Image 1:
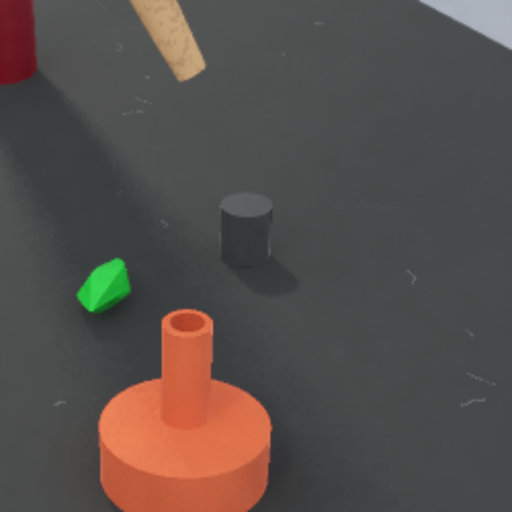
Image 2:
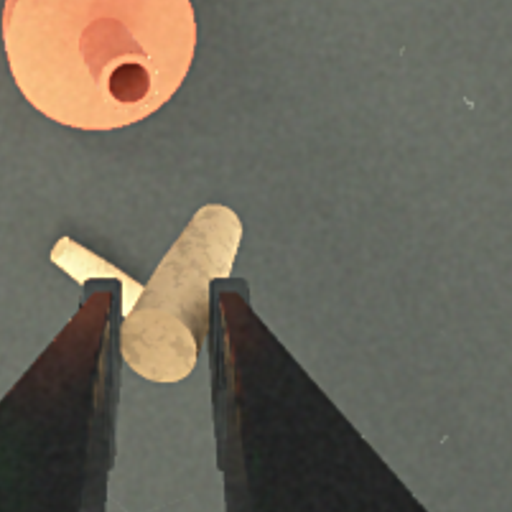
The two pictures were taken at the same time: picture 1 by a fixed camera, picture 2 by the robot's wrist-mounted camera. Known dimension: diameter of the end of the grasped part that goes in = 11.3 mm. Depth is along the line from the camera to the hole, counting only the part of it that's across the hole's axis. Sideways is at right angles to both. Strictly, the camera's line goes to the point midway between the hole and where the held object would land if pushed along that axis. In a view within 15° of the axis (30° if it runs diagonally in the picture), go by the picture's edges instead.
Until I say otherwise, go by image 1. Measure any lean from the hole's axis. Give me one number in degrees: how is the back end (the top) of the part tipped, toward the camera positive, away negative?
-8°
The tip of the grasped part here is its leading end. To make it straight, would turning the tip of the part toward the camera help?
No
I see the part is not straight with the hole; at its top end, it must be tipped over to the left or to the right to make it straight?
It must be tipped to the right.
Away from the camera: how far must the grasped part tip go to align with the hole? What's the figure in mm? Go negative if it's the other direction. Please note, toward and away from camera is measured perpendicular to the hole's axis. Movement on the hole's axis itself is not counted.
-1
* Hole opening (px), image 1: (187, 322)
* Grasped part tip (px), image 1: (192, 72)
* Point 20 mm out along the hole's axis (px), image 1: (188, 268)
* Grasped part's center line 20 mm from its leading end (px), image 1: (159, 11)
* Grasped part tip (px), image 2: (217, 227)
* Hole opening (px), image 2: (129, 82)
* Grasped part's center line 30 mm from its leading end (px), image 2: (170, 320)
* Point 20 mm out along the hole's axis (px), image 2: (145, 108)
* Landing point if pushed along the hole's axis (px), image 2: (127, 79)
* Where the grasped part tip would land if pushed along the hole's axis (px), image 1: (186, 320)
